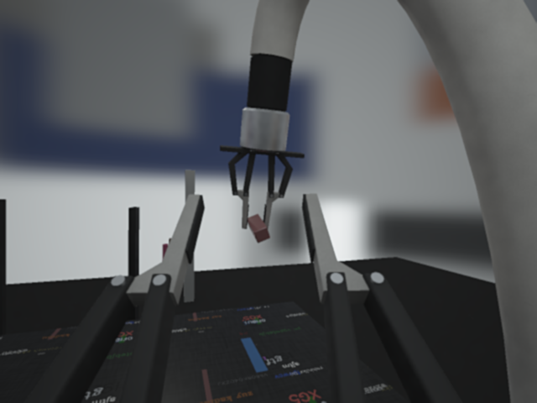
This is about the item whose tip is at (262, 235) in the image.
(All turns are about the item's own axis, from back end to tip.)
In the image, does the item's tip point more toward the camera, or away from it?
toward
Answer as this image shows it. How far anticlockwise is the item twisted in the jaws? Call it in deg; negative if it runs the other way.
23
